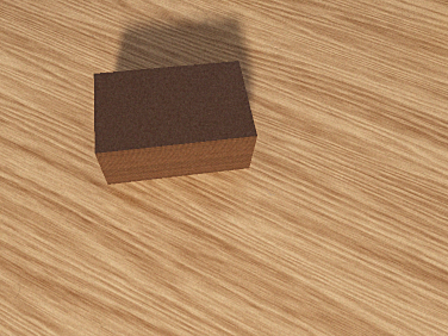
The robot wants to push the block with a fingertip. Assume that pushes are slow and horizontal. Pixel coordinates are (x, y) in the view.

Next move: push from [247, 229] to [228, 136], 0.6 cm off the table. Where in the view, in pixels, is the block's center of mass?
[173, 122]

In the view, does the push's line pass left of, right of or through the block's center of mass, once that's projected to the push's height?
Right of it

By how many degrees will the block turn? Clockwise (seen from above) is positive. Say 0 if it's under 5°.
-41
